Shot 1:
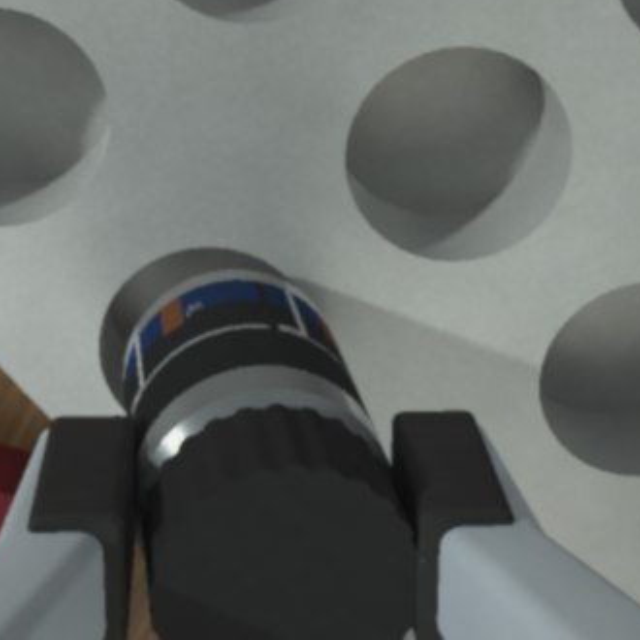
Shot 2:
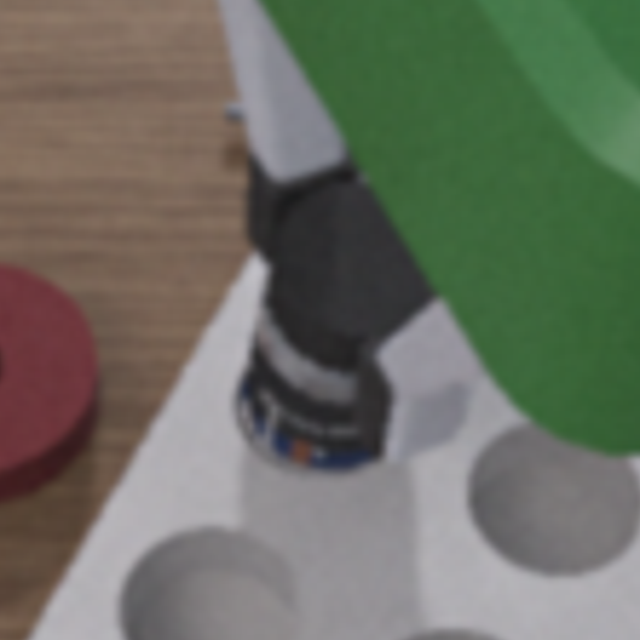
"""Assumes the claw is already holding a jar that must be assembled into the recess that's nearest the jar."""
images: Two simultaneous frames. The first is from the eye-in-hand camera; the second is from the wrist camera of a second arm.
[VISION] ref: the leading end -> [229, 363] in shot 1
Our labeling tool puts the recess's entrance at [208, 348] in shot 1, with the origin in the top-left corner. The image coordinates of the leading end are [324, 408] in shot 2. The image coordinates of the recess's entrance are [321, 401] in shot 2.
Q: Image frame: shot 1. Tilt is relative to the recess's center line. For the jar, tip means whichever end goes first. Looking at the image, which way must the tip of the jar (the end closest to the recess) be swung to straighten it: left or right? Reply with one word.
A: right
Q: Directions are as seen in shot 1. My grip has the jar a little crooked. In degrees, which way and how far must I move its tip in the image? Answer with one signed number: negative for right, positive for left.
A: -5°
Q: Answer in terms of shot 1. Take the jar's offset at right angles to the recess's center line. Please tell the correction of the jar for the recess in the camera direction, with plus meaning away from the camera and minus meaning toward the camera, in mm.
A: -1 mm
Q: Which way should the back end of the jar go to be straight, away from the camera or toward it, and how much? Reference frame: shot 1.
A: Away from the camera, 3 degrees.
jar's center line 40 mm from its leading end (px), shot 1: [274, 540]
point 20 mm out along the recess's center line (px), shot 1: [209, 431]
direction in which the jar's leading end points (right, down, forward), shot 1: [-0.10, -0.21, 0.97]
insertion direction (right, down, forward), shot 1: [-0.01, -0.26, 0.96]
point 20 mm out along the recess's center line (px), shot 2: [325, 337]
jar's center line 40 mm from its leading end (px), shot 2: [357, 287]
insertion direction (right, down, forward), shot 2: [-0.02, 0.50, 0.86]
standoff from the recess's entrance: 0.3 cm
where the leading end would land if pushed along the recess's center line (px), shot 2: [323, 416]
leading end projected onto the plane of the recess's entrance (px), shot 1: [228, 354]
